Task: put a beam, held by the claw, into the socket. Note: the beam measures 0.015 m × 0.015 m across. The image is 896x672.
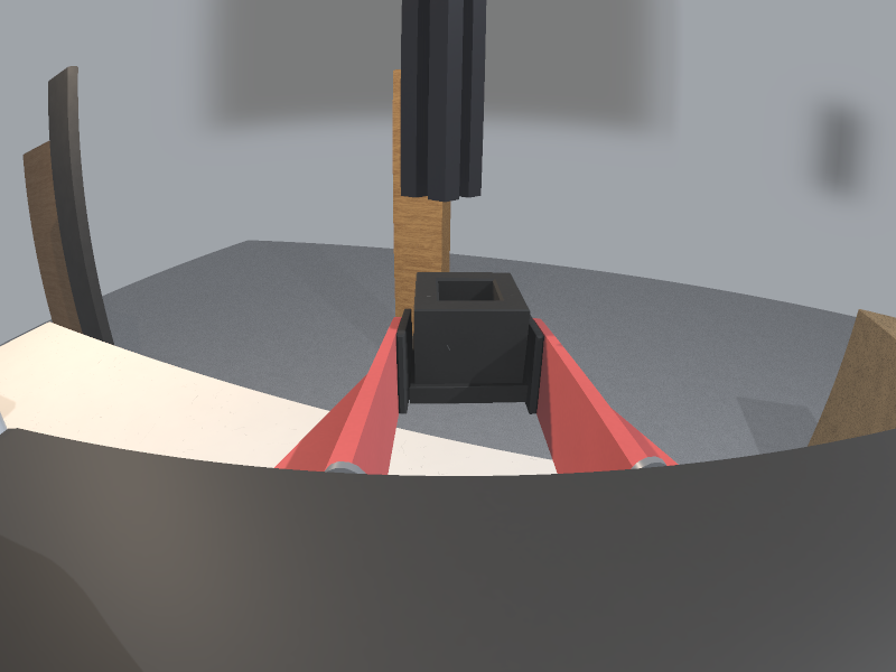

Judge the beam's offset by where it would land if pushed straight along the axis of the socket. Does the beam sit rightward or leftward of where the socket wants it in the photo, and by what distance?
Leftward, 7.7 mm
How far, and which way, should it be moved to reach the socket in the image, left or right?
7.7 mm right
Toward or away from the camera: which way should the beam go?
Toward the camera
